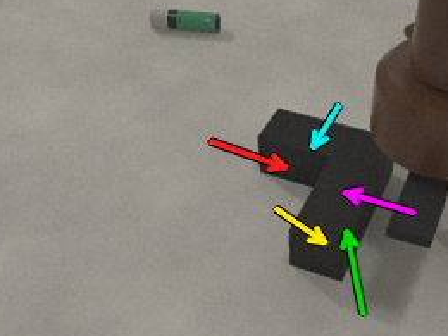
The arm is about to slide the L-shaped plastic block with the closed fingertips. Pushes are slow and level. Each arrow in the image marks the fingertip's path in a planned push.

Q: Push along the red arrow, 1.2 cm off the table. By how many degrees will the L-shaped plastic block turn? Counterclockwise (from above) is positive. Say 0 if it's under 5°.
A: 0
